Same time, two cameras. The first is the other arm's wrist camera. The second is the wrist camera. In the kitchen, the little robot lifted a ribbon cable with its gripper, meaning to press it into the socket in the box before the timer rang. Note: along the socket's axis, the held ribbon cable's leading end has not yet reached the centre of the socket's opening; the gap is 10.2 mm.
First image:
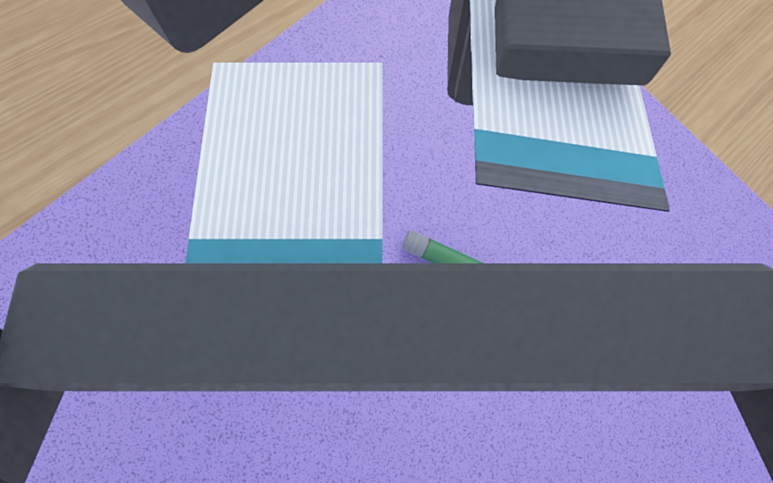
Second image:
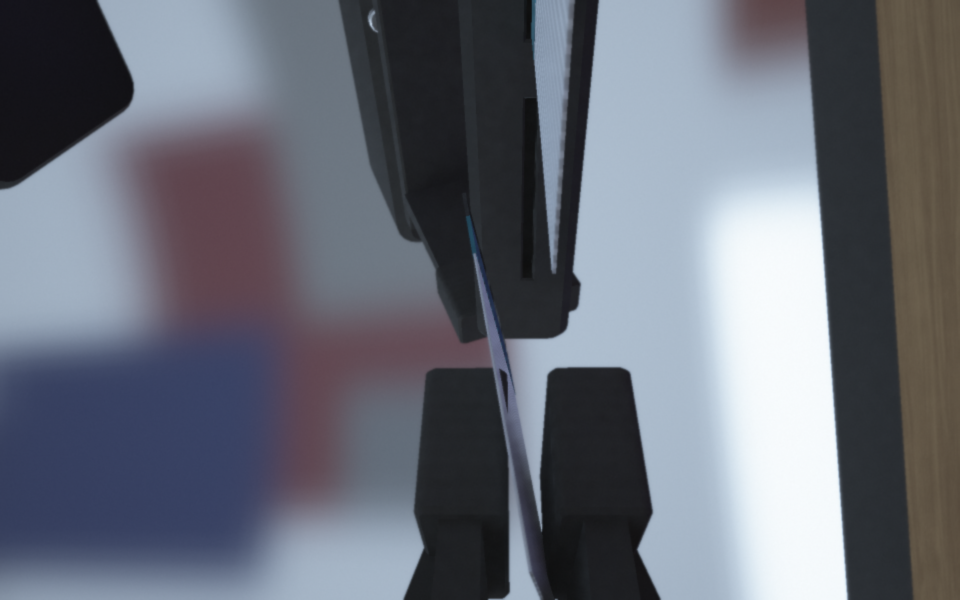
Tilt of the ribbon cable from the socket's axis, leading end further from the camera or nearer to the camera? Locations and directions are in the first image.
nearer
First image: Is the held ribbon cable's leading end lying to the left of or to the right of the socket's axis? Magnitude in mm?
right, 6.4 mm
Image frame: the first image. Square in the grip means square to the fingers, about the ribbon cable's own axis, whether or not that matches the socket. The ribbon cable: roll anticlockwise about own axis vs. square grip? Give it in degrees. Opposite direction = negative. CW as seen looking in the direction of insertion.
8
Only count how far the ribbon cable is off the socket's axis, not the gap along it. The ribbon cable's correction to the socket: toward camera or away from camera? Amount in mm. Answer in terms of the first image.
Away from camera, 4.1 mm.
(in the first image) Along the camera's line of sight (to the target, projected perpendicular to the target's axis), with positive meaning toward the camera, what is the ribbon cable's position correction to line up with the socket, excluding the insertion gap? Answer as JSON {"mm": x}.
{"mm": -4.1}
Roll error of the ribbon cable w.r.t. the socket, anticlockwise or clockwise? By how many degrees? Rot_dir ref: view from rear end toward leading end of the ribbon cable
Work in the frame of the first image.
anticlockwise, 9 degrees
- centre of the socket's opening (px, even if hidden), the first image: (538, 276)
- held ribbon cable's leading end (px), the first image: (574, 197)
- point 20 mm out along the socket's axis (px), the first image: (525, 158)
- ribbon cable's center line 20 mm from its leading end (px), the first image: (560, 95)
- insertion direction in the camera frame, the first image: [0.00, 0.94, -0.34]
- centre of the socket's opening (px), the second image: (529, 200)
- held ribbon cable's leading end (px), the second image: (486, 275)
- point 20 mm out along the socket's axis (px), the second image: (535, 304)
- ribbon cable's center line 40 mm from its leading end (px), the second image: (544, 586)
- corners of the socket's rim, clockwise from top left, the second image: (525, 99), (538, 99), (532, 279), (522, 279)
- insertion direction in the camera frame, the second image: [0.02, -0.72, 0.69]
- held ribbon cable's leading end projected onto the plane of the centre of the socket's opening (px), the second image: (487, 226)
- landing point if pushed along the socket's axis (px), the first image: (584, 265)
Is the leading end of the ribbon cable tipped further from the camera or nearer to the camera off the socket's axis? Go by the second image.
nearer
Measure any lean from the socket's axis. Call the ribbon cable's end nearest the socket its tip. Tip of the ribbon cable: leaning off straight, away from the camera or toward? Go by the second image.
Toward
